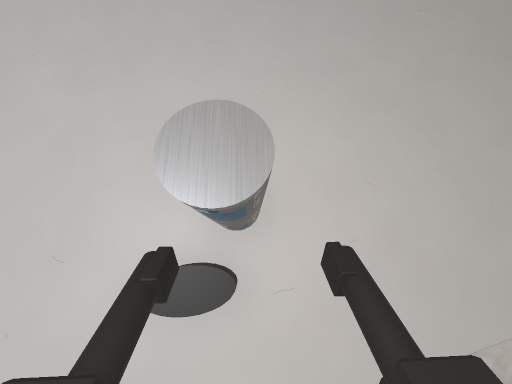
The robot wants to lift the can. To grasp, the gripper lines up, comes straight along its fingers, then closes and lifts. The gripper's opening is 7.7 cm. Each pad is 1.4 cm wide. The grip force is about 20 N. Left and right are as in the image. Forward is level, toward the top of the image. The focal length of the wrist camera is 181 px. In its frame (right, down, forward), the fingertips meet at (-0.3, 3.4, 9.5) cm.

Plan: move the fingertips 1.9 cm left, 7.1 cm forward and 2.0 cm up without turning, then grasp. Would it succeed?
Yes.

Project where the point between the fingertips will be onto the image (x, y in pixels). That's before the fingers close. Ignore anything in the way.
(216, 115)
